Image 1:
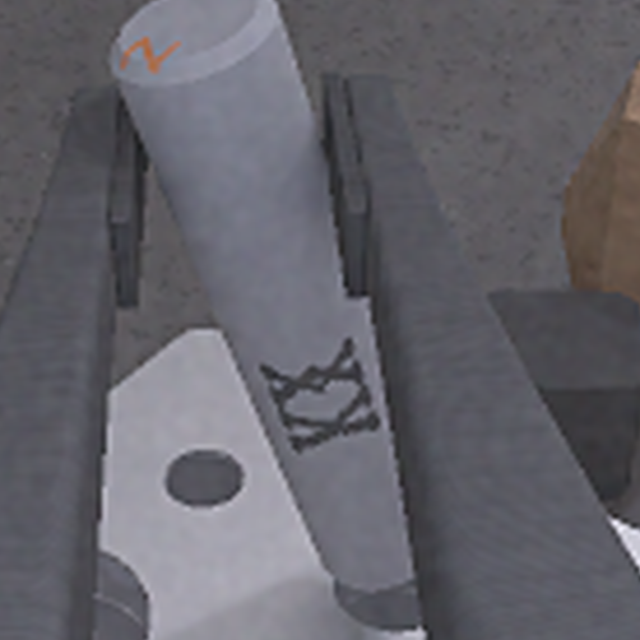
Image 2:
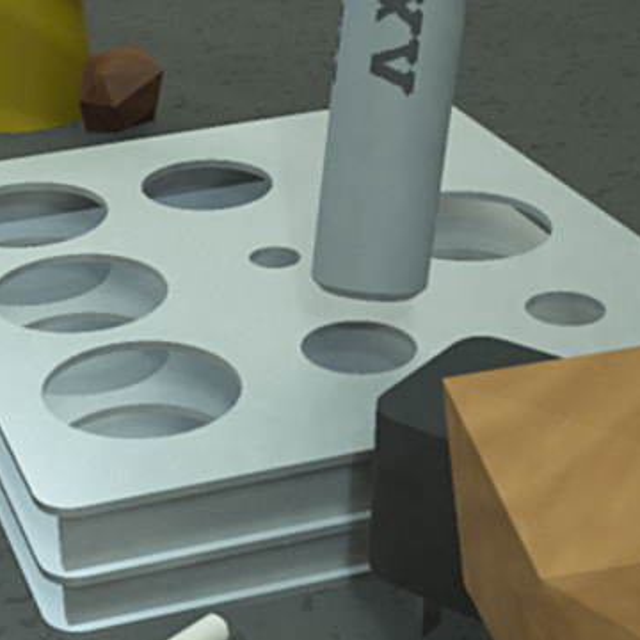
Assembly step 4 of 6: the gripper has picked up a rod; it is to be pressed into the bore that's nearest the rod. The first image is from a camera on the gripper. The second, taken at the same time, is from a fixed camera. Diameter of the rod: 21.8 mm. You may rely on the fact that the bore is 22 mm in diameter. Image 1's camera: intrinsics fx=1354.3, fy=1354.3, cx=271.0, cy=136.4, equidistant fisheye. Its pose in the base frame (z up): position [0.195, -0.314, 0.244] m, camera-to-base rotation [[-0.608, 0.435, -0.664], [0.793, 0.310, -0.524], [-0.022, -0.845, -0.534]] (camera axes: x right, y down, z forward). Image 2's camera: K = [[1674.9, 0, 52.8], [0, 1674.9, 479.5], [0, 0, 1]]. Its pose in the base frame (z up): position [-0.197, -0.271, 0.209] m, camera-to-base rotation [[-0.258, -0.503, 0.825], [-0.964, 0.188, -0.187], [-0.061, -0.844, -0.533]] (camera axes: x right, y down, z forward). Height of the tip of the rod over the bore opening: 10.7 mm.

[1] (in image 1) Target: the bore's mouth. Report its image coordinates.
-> (396, 582)
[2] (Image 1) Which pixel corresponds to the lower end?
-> (383, 544)
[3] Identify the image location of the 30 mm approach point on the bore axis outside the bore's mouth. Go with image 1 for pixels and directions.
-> (403, 465)
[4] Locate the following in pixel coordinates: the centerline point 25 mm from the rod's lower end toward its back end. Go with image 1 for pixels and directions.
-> (348, 451)
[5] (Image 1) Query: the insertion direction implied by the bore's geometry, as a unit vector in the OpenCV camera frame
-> [0.02, 0.85, 0.53]
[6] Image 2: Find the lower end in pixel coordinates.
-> (367, 291)
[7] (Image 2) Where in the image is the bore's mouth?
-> (358, 346)
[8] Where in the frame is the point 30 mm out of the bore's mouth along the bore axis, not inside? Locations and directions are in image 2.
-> (364, 200)
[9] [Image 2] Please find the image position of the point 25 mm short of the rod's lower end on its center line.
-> (384, 157)
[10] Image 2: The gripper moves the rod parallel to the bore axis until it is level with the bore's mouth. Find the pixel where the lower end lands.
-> (365, 341)
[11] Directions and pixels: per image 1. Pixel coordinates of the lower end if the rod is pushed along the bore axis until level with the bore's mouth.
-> (380, 583)
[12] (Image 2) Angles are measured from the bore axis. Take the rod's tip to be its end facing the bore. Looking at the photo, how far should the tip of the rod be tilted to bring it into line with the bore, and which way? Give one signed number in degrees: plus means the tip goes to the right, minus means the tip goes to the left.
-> 5°
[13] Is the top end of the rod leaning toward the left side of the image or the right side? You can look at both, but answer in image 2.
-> Right side
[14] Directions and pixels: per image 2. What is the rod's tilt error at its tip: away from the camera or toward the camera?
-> The tip is off by 14° toward the camera.
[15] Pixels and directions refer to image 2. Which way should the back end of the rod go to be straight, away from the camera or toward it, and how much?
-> Toward the camera, 14 degrees.
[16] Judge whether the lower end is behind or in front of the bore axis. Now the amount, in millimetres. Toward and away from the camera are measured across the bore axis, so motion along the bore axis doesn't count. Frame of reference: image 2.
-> Behind, 2.4 mm
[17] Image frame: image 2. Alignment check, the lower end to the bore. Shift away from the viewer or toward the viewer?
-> Toward
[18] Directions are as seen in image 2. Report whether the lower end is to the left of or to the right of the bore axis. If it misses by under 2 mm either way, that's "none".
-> none
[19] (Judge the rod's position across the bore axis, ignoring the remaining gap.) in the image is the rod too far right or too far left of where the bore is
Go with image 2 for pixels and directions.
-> too far right
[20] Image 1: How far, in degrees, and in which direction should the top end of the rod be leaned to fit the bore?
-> 14° to the right
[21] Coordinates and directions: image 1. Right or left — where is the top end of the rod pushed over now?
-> It is pushed over to the left.
